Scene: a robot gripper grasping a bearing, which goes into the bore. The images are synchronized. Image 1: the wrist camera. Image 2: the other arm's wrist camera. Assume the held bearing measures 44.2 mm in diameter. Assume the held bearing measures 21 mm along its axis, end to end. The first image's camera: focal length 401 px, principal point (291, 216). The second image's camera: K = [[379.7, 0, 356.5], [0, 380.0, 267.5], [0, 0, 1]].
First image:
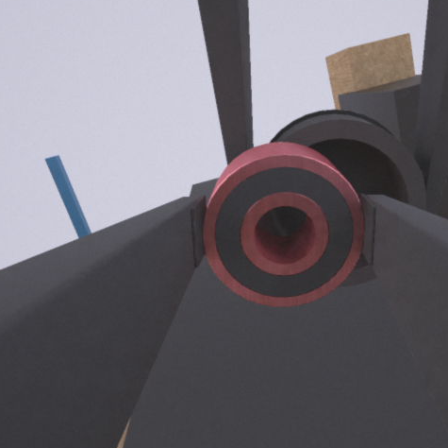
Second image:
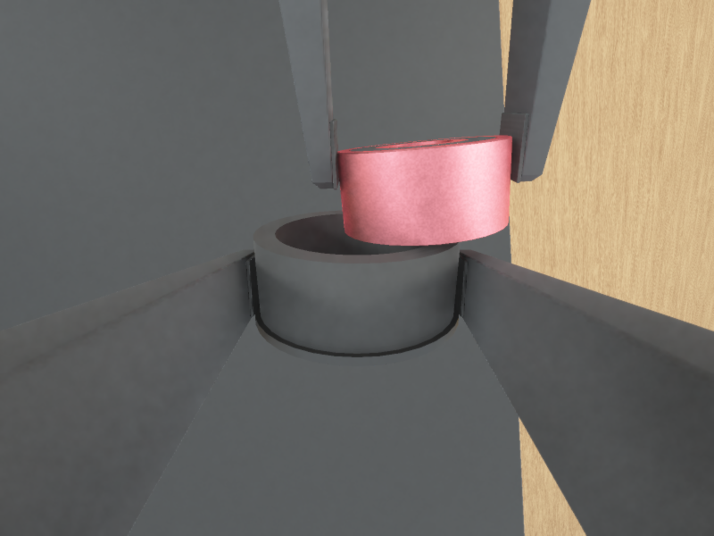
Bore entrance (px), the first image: (338, 209)
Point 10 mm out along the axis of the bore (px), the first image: (341, 218)
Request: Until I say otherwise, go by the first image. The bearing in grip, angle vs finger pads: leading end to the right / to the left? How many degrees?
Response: Left, 3.3°
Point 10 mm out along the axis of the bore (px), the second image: (357, 194)
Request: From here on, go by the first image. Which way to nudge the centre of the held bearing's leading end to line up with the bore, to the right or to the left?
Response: Right
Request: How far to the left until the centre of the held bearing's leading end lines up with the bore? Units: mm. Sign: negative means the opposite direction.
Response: -18.4
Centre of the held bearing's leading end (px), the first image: (280, 211)
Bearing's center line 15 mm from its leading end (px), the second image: (421, 166)
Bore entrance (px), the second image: (357, 230)
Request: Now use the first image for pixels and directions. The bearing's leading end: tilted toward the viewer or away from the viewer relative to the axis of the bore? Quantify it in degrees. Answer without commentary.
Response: Toward, 1.0°
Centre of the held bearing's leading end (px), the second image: (423, 222)
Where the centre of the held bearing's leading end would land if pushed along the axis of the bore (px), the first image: (281, 209)
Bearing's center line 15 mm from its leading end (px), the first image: (283, 228)
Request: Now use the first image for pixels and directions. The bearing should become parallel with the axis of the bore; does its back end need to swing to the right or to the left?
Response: Left
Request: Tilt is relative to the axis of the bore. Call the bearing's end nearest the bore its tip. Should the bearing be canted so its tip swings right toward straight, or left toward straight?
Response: Right
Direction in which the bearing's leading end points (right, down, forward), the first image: [-0.08, -0.32, 0.94]
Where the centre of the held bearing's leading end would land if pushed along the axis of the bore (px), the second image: (422, 229)
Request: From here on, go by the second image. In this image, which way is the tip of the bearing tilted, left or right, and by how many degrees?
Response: Right, 5.3 degrees
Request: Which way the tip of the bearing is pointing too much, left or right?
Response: It points too much to the right.
